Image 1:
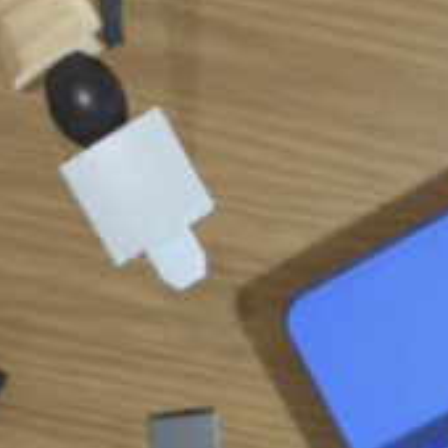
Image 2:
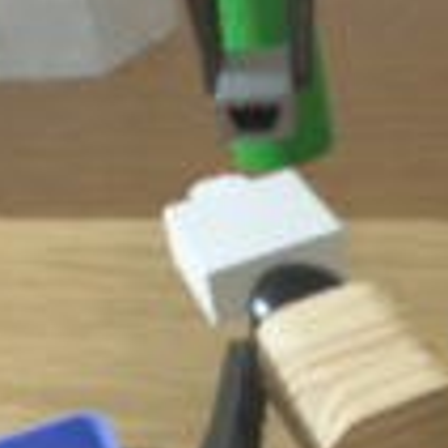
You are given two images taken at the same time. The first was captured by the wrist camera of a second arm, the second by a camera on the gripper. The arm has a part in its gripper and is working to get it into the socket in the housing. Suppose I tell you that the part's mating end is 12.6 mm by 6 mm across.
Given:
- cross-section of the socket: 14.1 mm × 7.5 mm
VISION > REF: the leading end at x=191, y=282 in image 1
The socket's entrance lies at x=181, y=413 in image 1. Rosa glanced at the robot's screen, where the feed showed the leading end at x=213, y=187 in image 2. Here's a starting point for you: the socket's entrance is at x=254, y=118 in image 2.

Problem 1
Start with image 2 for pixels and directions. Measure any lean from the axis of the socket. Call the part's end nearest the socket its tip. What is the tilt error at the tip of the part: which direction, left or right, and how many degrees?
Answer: Left, 22°
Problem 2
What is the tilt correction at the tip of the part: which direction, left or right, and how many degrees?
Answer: Right, 22°
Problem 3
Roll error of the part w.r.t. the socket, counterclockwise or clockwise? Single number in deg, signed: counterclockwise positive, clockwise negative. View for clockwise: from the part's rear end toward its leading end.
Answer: +1
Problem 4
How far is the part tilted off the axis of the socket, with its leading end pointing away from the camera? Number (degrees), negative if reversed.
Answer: +8
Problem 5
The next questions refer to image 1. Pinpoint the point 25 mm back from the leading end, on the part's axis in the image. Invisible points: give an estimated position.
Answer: x=142, y=197
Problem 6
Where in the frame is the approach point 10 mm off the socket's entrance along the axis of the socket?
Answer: x=176, y=377
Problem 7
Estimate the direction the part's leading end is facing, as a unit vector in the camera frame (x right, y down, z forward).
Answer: [0.51, 0.85, 0.15]
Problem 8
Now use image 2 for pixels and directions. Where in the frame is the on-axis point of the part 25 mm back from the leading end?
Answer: x=251, y=239
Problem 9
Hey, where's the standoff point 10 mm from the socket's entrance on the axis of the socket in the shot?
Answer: x=252, y=137
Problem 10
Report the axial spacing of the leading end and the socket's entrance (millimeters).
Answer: 34.5
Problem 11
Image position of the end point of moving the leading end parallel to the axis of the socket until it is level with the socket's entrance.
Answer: x=226, y=115
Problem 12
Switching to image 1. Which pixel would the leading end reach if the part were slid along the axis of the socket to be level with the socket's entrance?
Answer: x=206, y=411
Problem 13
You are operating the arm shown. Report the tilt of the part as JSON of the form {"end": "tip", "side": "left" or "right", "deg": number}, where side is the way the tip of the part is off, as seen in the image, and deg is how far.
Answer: {"end": "tip", "side": "right", "deg": 24}
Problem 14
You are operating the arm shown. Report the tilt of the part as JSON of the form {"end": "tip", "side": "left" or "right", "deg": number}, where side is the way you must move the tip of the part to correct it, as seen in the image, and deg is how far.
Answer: {"end": "tip", "side": "left", "deg": 24}
